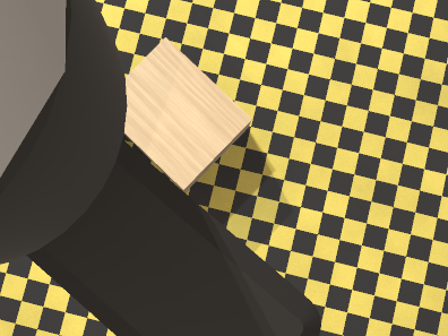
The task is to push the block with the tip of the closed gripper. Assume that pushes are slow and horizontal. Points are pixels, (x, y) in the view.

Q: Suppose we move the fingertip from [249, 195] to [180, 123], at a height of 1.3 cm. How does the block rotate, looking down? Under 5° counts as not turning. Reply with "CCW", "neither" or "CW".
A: neither
